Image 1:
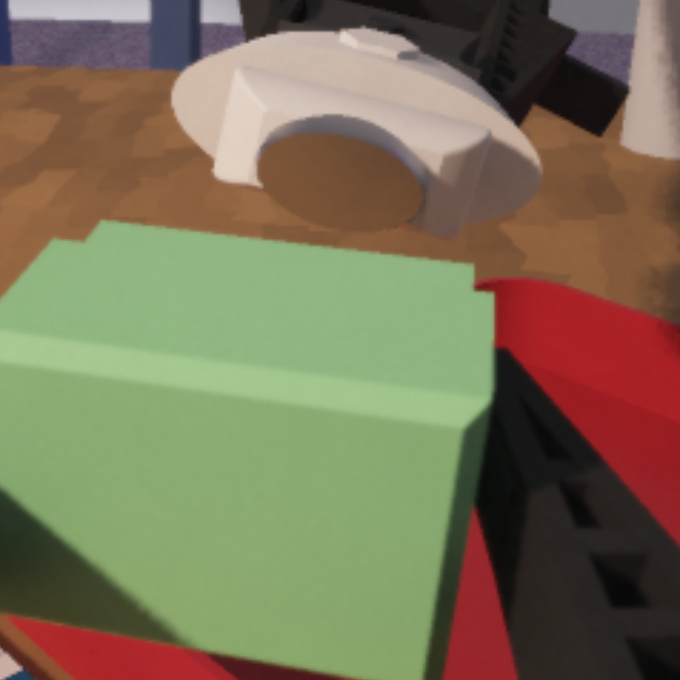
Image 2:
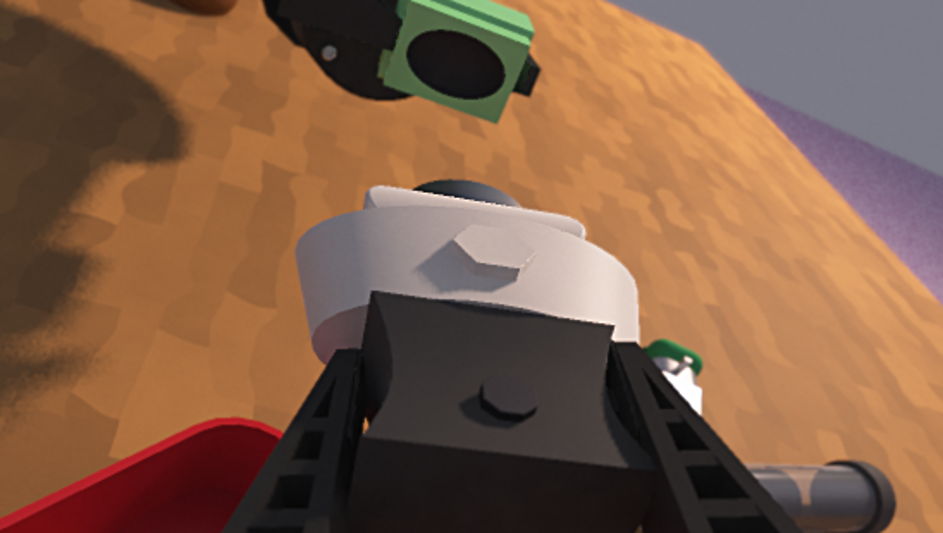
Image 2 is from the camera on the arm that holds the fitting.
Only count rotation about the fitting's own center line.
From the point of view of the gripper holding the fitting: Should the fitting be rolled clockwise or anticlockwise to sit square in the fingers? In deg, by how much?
anticlockwise, 13°

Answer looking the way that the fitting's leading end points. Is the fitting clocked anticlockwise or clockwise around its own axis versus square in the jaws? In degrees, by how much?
clockwise, 13°
